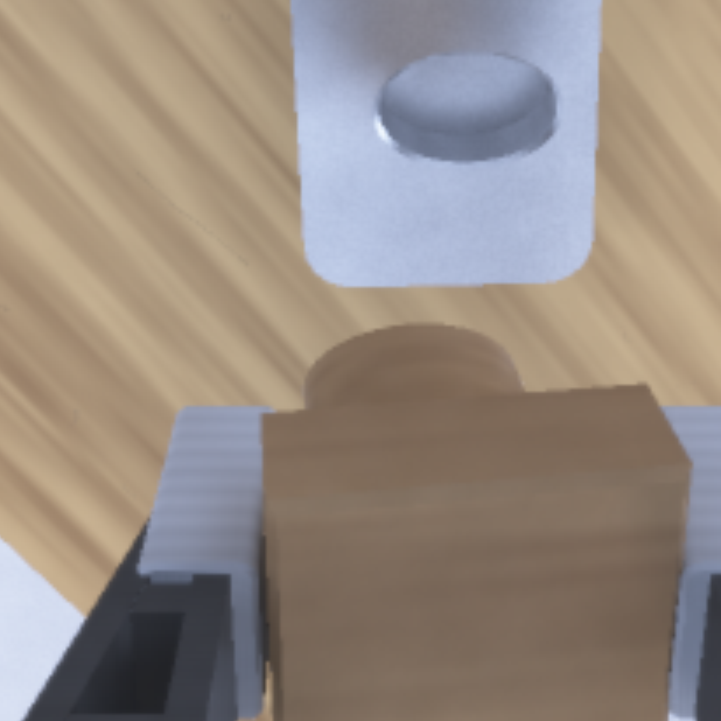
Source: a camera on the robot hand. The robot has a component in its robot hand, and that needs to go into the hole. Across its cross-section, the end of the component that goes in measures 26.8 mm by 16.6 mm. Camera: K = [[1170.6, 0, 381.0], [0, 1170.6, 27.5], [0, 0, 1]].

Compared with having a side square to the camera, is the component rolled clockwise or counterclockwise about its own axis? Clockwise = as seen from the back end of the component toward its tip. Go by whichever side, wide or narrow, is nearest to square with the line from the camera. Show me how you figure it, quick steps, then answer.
Across its tip, its midline runs from x=313, y=383 to x=502, y=369
Square to the camera, that would run from x=316, y=401 to x=501, y=352
So it's rolled about 12° clockwise
Answer: Clockwise
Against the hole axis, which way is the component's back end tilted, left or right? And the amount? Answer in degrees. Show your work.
Tip at x=409, y=376
30 mm back along its center line: x=452, y=549
If it were straight, that would be at x=415, y=556
The difference has a component of 36.8 px right
At about 9.86 px/mm, that's 36.8 / 9.86 = 3.7 mm
Its back end leans asin(3.7 / 30) = 7° that way, so its tip points left
Answer: 7 degrees right
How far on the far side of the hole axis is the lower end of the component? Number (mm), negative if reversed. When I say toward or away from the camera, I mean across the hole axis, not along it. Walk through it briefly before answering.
Tip at x=409, y=376, hole at x=468, y=110
Gap along the axis ≈ 54.0 mm
Pushed straight in, it lands at x=402, y=182
Its miss has a component of 64.8 px to the far side
Scale that way ≈ 5.45 px/mm
Offset = 64.8 / 5.45 = 11.9 mm
Answer: 11.9
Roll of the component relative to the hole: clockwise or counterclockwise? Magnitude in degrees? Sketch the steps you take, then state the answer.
Across its tip, its midline runs from x=313, y=383 to x=502, y=369
Matched to the hole, that would run from x=313, y=385 to x=502, y=367
So it's rolled about 2° clockwise
Answer: 2 degrees clockwise
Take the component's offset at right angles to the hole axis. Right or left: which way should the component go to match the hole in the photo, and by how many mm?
Right, 12.2 mm
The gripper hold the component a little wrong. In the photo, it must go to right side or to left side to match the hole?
Right side
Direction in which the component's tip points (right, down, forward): [-0.12, -0.30, 0.94]
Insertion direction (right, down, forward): [0.00, -0.33, 0.95]
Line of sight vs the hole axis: 23 degrees
